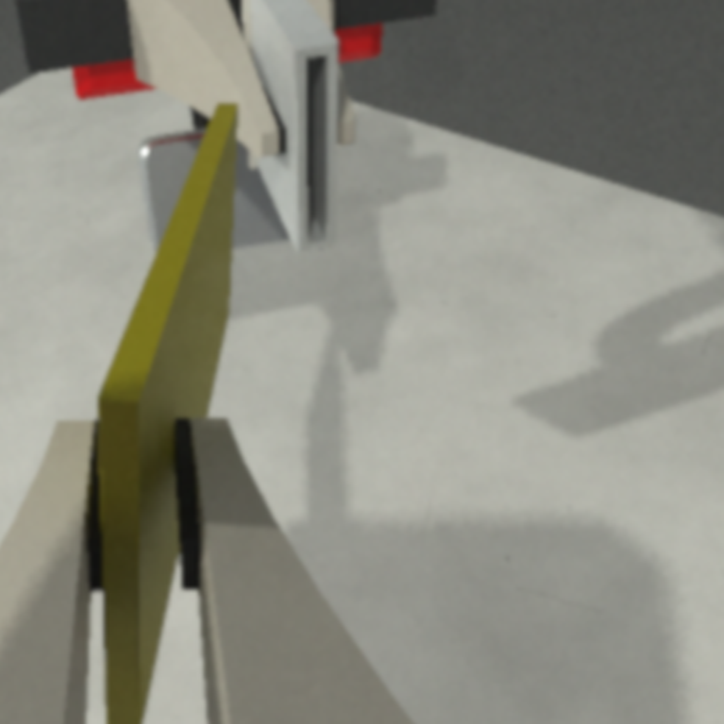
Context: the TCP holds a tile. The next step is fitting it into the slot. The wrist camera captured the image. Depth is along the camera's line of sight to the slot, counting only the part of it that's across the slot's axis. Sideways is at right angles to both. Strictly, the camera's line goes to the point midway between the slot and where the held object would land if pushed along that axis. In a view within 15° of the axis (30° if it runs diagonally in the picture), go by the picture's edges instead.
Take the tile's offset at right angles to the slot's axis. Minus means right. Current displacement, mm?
21.4 mm

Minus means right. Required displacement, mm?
-21.4 mm

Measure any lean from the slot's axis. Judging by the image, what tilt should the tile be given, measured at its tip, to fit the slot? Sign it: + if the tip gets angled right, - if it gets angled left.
-12°

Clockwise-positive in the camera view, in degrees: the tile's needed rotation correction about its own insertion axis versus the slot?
-6°

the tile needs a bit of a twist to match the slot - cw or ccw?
ccw

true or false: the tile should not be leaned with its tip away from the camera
true
